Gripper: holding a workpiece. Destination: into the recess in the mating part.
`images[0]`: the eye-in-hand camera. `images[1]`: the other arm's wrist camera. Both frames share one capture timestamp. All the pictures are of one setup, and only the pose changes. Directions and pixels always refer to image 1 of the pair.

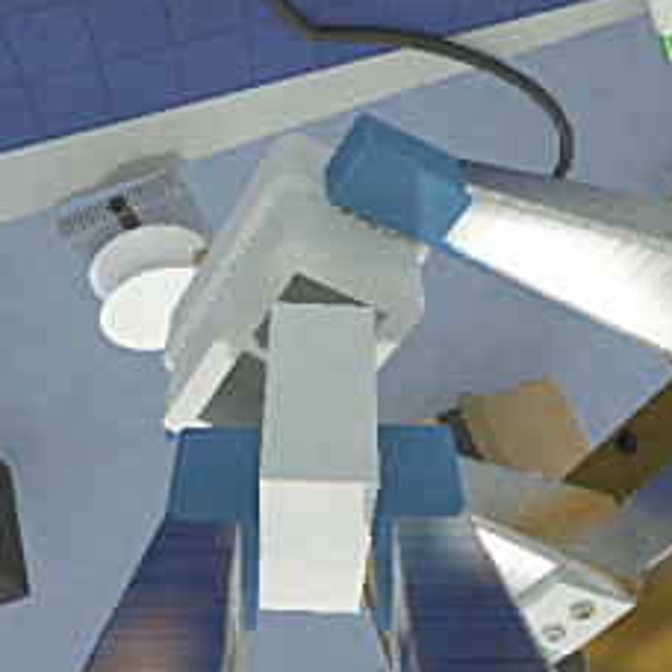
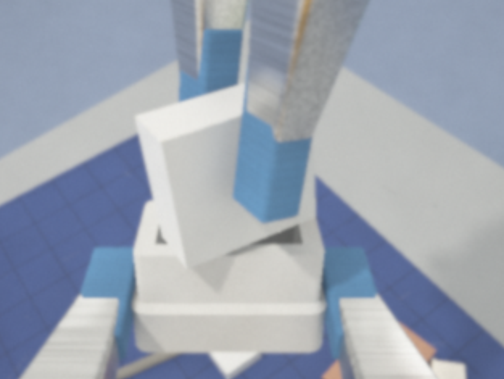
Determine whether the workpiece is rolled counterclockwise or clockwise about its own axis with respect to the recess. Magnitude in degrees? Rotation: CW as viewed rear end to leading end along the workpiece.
Counterclockwise, 27°

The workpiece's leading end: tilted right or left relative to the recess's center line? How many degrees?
Right, 1°

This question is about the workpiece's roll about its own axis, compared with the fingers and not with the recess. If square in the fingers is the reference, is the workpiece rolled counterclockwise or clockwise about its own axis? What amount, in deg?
Clockwise, 3°

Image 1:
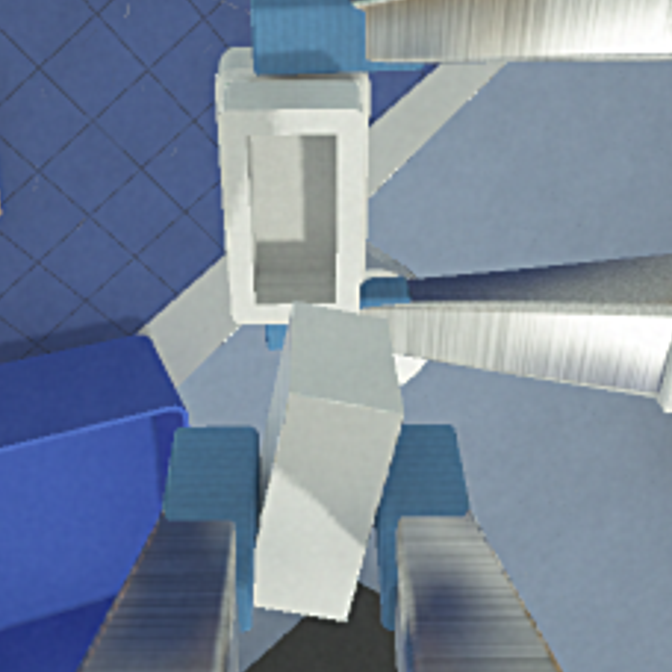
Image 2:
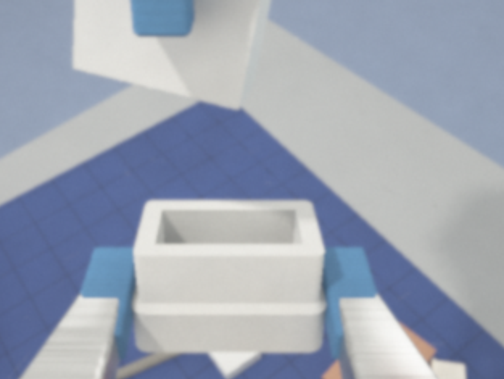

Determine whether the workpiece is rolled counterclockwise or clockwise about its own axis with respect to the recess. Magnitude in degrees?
Clockwise, 13°

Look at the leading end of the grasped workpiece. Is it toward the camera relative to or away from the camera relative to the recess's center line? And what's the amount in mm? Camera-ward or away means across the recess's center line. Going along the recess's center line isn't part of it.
Away, 10 mm

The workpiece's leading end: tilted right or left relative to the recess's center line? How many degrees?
0°

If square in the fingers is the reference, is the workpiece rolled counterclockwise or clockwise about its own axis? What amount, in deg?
Clockwise, 13°

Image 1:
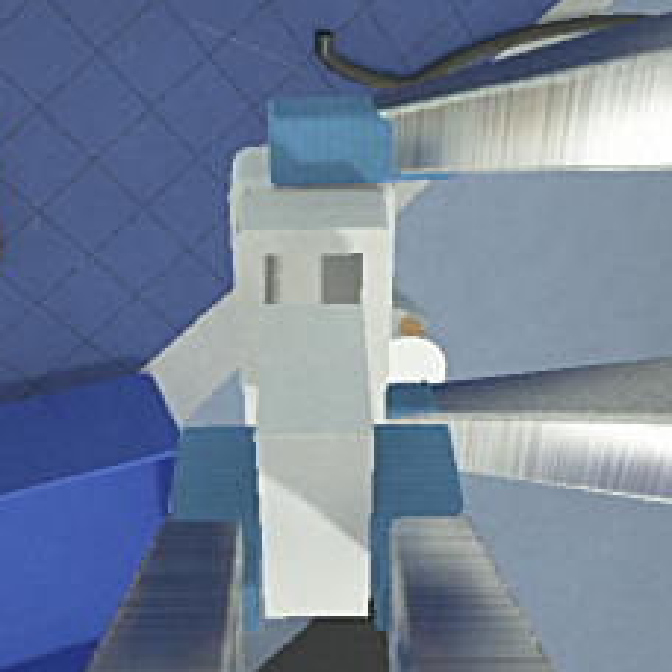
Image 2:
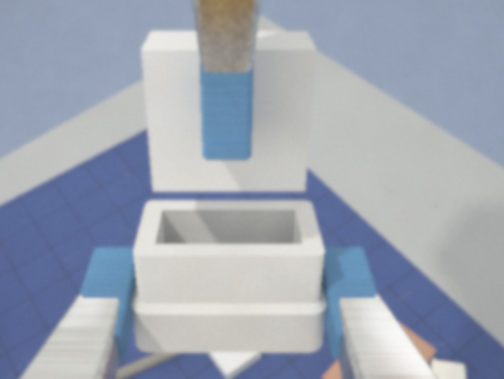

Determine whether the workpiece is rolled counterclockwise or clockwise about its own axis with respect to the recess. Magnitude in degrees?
0°

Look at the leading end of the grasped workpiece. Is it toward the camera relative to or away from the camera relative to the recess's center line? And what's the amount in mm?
0 mm

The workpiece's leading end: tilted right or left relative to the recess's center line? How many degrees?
0°

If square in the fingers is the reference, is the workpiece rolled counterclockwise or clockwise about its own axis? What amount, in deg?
0°

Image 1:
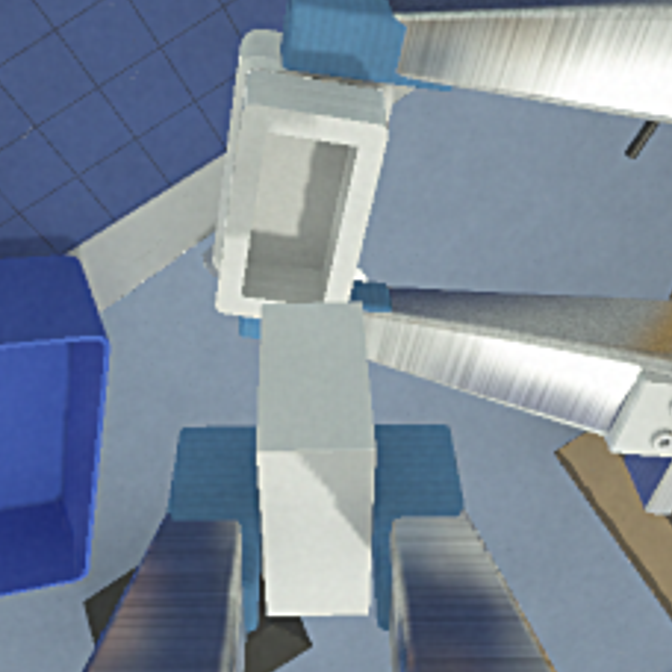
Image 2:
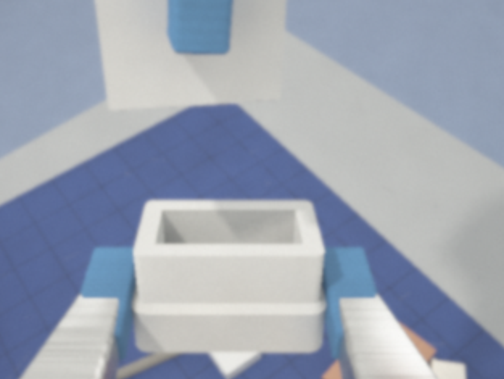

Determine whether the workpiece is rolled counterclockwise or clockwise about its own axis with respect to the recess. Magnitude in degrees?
Counterclockwise, 10°

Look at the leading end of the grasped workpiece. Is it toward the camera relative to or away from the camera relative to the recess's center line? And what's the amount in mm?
Away, 7 mm

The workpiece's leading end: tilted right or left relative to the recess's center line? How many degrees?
Left, 1°

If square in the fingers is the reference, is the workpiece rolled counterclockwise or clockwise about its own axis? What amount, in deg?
0°

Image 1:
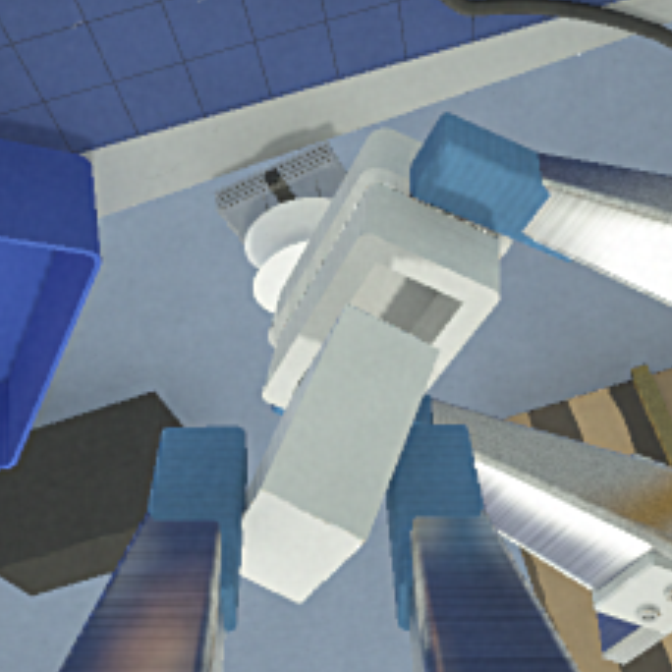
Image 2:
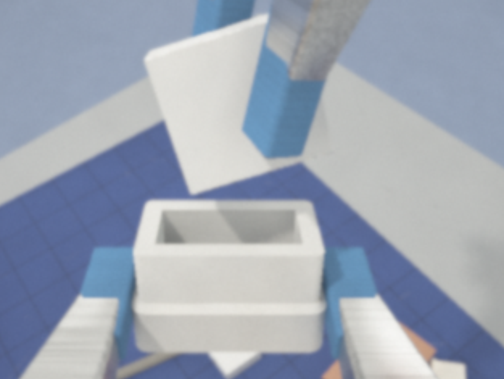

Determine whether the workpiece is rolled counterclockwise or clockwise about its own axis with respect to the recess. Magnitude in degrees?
Counterclockwise, 4°

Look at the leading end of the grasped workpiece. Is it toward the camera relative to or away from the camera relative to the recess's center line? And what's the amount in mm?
Toward, 6 mm

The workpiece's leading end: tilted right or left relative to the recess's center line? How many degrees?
Right, 12°

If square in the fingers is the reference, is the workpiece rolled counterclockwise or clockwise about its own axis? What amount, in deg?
Clockwise, 17°
